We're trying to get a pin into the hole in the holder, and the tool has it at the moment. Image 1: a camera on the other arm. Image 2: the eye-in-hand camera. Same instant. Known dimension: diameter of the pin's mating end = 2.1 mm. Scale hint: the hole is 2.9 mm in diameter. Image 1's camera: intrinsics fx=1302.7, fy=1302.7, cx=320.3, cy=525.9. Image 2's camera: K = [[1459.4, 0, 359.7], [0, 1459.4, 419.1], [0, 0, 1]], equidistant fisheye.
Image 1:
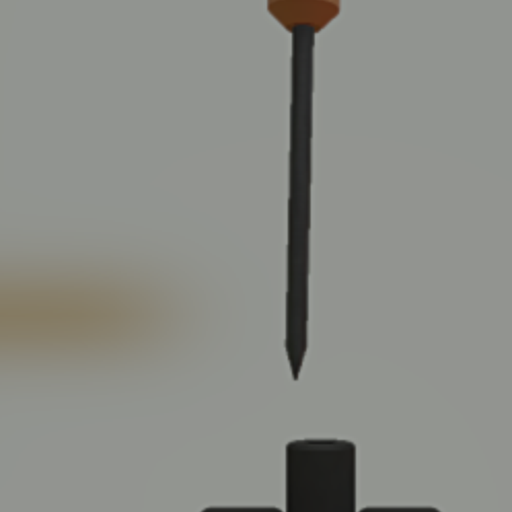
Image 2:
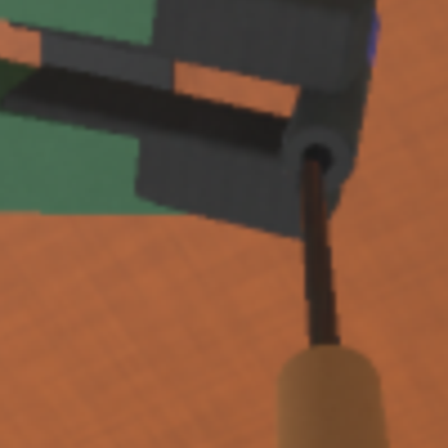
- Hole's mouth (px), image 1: (320, 442)
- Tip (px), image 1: (295, 380)
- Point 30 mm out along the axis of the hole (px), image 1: (320, 121)
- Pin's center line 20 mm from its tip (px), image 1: (300, 170)
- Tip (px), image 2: (309, 159)
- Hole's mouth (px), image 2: (317, 159)
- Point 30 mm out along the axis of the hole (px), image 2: (279, 319)
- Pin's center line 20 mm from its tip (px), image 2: (318, 274)
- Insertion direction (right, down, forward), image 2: [0.06, -0.54, 0.84]
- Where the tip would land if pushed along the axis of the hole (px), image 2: (315, 133)
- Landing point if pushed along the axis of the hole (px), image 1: (295, 442)
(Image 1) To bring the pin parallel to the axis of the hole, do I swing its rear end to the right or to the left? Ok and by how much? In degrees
1 deg left
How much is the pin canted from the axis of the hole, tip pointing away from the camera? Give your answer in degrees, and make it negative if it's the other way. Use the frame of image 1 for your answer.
-8
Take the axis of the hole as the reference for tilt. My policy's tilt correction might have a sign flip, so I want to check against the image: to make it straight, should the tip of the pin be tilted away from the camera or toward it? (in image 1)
The tip should be tilted away from the camera.
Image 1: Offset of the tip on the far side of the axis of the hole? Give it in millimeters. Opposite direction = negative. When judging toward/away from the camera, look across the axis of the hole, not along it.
-0.5
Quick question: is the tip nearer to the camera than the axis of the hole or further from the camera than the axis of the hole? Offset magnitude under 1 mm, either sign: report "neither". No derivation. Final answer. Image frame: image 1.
neither
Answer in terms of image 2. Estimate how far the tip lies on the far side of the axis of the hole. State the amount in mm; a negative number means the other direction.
-2.4
